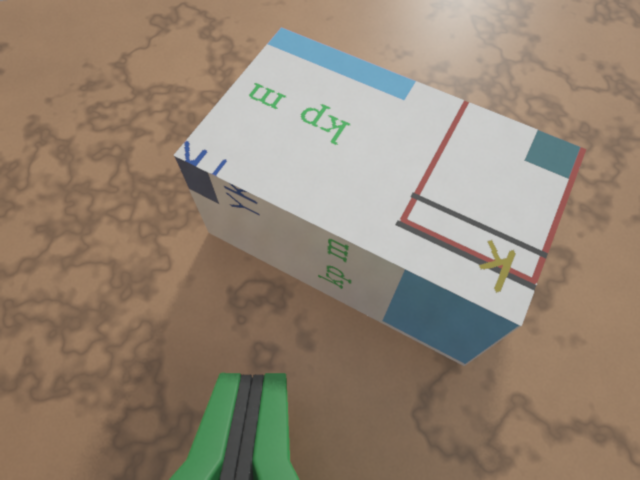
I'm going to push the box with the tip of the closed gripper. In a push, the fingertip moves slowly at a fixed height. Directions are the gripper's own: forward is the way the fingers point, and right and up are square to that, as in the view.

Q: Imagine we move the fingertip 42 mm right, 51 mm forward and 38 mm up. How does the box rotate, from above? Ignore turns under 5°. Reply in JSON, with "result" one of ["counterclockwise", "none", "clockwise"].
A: {"result": "counterclockwise"}

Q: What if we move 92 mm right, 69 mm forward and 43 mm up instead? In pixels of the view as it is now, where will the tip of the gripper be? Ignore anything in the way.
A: (557, 146)
